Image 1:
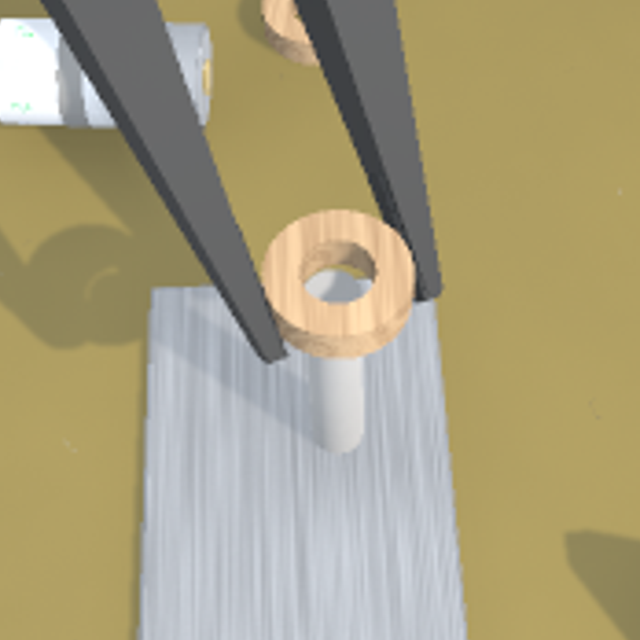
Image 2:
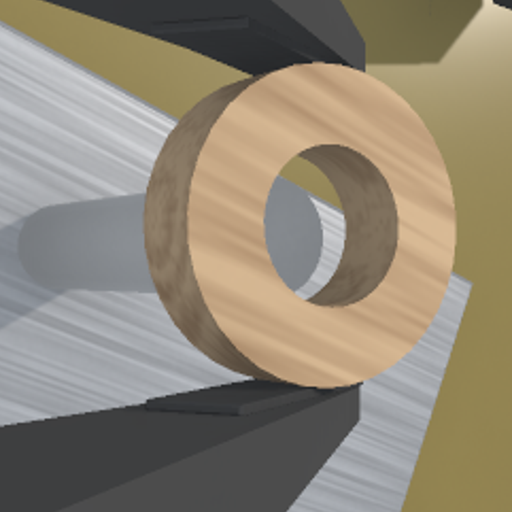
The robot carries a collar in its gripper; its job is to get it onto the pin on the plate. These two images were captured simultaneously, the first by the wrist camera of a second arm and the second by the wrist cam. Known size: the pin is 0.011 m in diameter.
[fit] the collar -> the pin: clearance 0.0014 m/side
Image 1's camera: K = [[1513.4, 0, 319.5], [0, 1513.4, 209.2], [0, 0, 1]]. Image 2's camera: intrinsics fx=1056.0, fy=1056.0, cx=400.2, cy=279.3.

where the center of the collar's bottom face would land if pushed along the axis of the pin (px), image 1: [338, 296]
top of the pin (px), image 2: [272, 237]
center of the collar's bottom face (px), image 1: [338, 296]
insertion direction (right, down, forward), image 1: [0.03, 0.59, 0.80]
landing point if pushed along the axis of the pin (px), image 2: [281, 229]
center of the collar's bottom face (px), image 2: [283, 228]
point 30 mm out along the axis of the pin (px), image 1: [328, 196]
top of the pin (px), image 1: [332, 294]
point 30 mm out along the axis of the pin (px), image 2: [501, 227]
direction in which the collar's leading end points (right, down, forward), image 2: [-0.62, -0.01, 0.78]

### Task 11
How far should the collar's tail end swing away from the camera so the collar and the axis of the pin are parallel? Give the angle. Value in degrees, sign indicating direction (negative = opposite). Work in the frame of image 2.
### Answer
0
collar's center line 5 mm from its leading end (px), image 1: [338, 281]

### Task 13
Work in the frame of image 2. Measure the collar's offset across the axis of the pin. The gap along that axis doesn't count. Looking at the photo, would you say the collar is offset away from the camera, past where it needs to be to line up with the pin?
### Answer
Yes
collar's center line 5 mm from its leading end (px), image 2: [313, 227]
